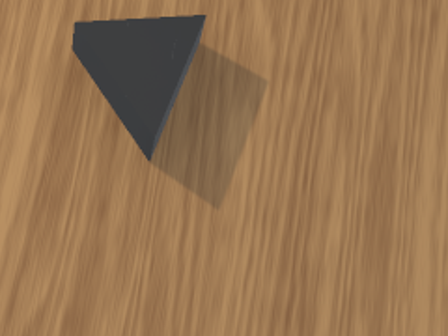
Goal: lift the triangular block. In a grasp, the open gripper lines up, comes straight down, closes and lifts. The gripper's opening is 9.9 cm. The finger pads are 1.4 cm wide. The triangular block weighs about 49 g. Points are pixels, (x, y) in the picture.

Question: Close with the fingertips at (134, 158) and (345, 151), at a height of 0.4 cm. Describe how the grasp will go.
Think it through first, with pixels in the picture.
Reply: Way in: clear.
The fingers overlap it by 2.4 cm from their tips.
They only catch its edge, so the first finger pushes it aside.
Answer: A finger catches its edge, and pushes it aside.
